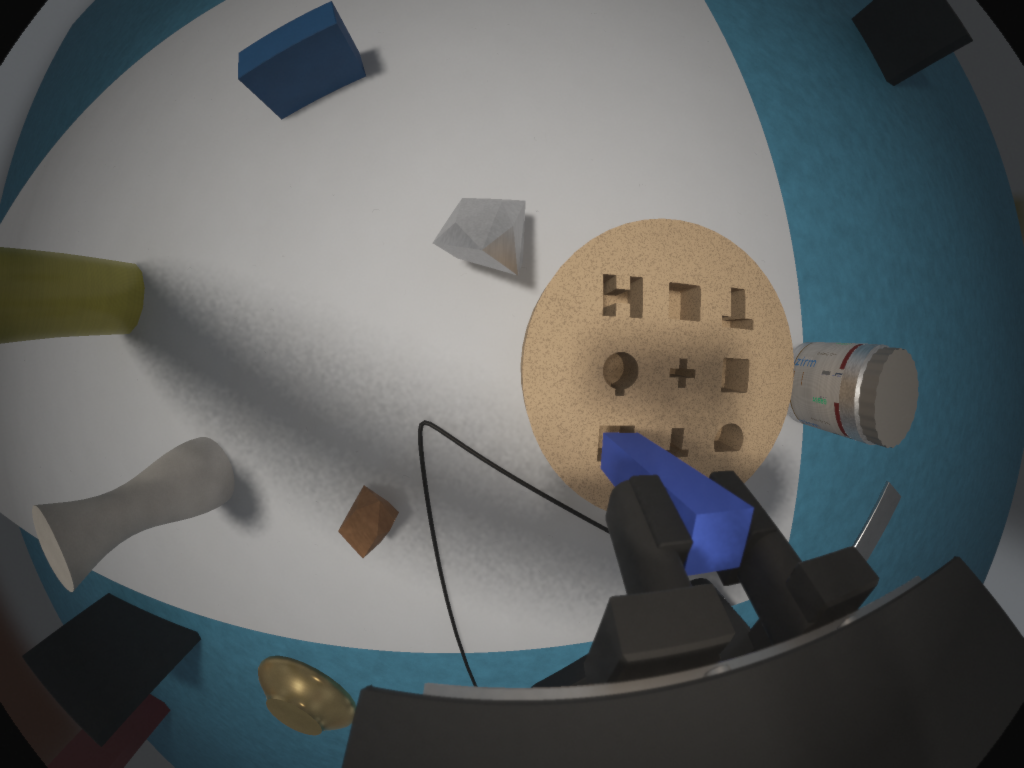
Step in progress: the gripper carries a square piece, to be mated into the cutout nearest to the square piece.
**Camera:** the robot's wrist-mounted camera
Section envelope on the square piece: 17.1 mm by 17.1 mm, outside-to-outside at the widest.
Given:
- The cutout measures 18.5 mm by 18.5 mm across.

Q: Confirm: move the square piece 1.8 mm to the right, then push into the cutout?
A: Yes. It's already straight, so go ahead.
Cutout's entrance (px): (615, 443)
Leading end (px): (619, 450)
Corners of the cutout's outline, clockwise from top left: (599, 425), (634, 425), (631, 461), (596, 461)
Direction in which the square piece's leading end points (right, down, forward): [-0.01, -0.08, 1.00]
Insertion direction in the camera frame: [-0.01, -0.11, 0.99]
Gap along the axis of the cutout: 12.5 mm
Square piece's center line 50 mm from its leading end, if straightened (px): (659, 490)
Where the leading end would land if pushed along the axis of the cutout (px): (612, 443)
